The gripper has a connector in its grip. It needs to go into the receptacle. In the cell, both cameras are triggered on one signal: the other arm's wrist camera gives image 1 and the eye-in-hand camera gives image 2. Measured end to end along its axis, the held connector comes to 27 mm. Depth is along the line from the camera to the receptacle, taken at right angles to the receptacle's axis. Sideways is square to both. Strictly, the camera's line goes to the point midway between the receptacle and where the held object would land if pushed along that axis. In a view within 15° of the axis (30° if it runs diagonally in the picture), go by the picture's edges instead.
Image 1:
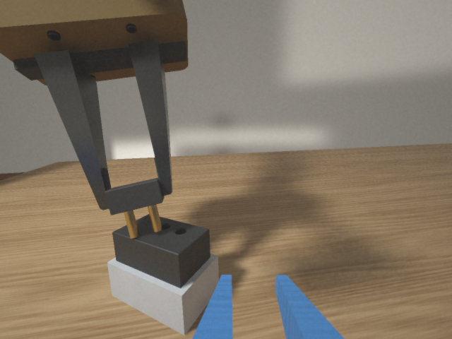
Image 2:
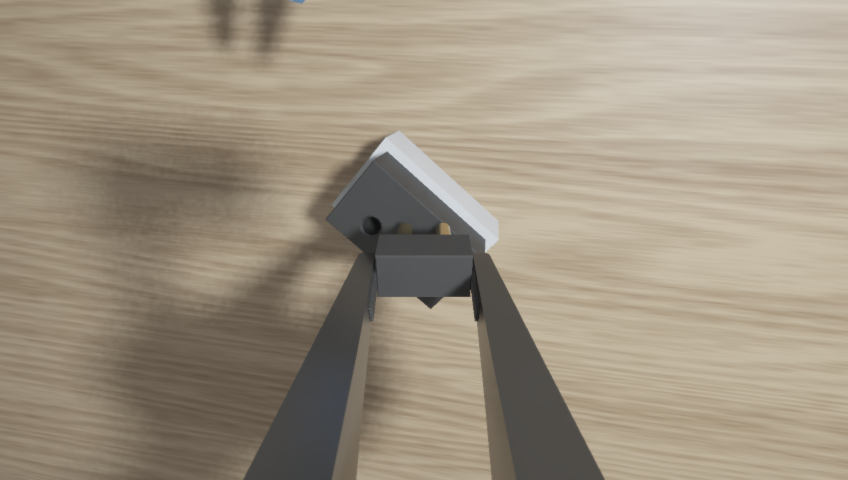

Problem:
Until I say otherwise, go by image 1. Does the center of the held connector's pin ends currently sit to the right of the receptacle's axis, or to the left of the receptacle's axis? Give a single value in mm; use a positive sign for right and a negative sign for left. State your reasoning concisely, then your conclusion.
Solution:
Tip at (146, 233), receptacle at (172, 228)
Gap along the axis ≈ 1.6 mm
Pushed straight in, it lands at (146, 235)
Its miss has a component of 26.2 px left
Scale that way ≈ 1.9 px/mm
Offset = 26.2 / 1.9 = 13.8 mm
Answer: -13.8
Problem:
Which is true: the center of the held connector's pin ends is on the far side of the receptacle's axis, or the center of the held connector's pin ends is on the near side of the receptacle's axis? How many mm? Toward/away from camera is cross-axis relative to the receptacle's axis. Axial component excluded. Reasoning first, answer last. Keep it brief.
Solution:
Image 1: tip at (146, 233), receptacle at (172, 228)
Image 2: tip at (423, 229), receptacle at (384, 238)
Let g be the gap along the axis, d the offset away from image 1's camera, and s the offset to the right in image 1
s ≈ -13.8 mm
In image 1 it looks -0.4 mm out along the axis: 0.89 g + 0.45 d + 0.03 s = -0.4
In image 2 it looks 8.5 mm across the axis (right is positive): 0.64 d - 0.77 s = 8.5
Solving: g = 1.7 mm, d = -3.3 mm
Answer: near side, 3.3 mm
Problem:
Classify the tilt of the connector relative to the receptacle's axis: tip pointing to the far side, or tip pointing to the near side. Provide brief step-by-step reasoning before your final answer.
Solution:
Tip at (146, 233)
20 mm back along its center line: (137, 197)
If it were straight, that would be at (142, 197)
The difference has a component of 2.0 px to the far side
At about 0.63 px/mm, that's 2.0 / 0.63 = 3.2 mm
Its rear end leans asin(3.2 / 20) = 9° that way, so its tip points to the near side
Answer: near side
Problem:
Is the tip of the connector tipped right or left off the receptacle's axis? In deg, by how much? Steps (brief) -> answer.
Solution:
Tip at (146, 233)
20 mm back along its center line: (137, 197)
If it were straight, that would be at (142, 197)
The difference has a component of 5.7 px left
At about 2.06 px/mm, that's 5.7 / 2.06 = 2.8 mm
Its rear end leans asin(2.8 / 20) = 8° that way, so its tip points right
Answer: right, 8 degrees
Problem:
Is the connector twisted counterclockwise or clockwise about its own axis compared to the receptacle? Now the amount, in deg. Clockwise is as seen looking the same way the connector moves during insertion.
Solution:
counterclockwise, 40 degrees
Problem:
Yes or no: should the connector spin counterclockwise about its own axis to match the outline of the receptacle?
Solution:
no
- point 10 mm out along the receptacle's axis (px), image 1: (171, 212)
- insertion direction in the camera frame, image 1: [0.02, 0.98, 0.21]
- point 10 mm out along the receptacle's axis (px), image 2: (377, 249)
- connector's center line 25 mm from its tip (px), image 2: (423, 272)
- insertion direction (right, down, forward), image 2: [0.16, -0.35, 0.92]
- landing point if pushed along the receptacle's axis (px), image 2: (424, 227)
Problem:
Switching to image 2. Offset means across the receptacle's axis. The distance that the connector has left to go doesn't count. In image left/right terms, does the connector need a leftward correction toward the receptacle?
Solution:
Yes
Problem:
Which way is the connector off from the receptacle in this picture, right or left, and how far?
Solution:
Right, 9.4 mm
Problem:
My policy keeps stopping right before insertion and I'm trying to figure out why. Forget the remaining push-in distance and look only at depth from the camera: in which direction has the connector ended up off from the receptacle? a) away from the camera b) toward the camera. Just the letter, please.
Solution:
b
